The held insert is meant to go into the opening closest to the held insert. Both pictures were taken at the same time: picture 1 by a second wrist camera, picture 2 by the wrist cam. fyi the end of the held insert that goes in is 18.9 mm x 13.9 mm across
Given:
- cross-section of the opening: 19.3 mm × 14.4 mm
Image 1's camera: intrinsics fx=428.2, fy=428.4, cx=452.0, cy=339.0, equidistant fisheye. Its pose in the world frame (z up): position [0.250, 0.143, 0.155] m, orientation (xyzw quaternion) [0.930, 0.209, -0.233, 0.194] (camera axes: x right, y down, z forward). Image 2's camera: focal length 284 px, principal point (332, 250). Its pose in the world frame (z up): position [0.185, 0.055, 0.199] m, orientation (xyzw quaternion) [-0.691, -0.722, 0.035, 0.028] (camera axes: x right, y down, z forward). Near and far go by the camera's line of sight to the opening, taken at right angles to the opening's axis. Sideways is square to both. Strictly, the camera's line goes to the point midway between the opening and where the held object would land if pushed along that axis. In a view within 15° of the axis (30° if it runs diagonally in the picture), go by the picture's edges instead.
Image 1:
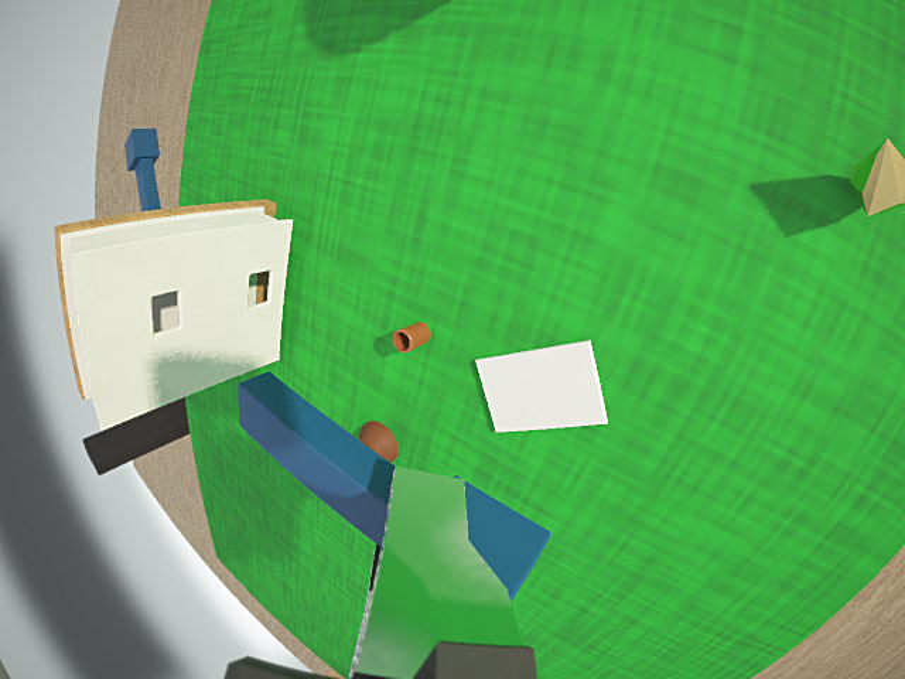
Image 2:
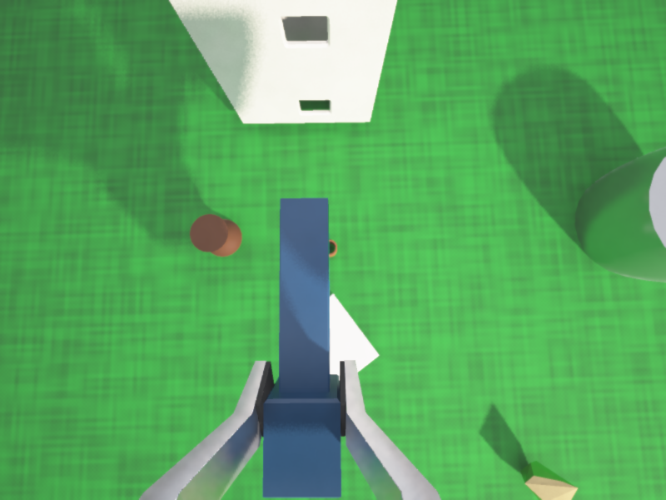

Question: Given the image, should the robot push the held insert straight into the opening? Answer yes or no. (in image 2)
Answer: Yes. It's lined up and straight, so slide it straight in.

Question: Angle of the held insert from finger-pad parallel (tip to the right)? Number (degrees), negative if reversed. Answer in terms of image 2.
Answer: 0
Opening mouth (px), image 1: (166, 313)
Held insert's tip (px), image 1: (254, 399)
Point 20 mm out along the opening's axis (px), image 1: (184, 332)
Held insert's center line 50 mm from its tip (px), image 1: (356, 483)
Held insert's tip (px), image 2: (305, 202)
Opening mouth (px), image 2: (305, 33)
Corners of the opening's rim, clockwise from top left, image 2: (280, 18), (327, 17), (328, 45), (286, 46)
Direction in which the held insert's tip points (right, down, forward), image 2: [-0.01, -1.00, 0.09]
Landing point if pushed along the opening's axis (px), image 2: (305, 33)
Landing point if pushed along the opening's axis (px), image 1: (167, 313)
